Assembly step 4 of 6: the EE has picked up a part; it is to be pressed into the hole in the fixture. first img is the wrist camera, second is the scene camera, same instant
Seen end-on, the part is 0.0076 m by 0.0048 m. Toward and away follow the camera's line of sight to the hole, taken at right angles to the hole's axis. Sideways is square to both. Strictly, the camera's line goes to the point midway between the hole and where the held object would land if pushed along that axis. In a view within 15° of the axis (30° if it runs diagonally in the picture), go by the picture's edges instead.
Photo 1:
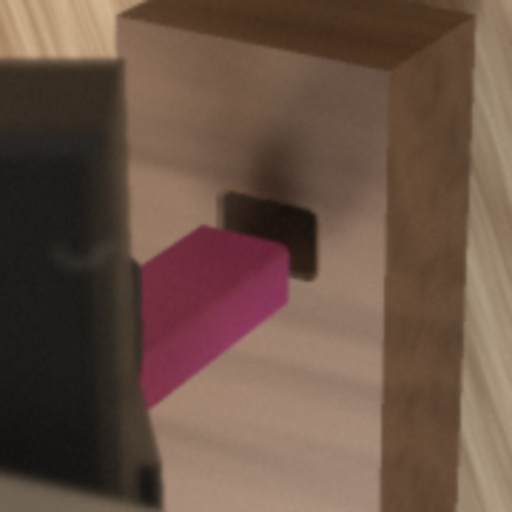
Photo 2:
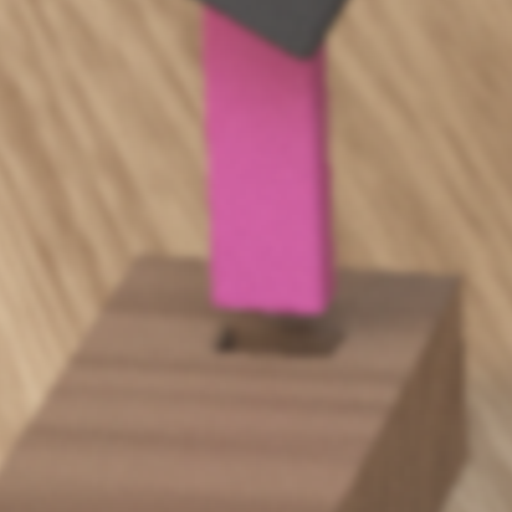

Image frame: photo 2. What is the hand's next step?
Shift the part 1.0 mm away from the camera. Then slide it straight in.
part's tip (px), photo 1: (243, 264)
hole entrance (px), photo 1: (267, 234)
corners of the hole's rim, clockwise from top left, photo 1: (220, 190), (315, 213), (314, 279), (221, 254)
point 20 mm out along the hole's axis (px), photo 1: (110, 347)
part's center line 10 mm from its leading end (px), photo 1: (167, 319)
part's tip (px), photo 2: (274, 298)
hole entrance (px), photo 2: (278, 340)
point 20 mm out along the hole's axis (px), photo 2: (267, 60)
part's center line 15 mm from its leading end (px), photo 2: (266, 87)
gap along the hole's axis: 3.4 mm
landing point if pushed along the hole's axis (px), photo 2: (276, 345)
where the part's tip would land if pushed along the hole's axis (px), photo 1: (267, 246)
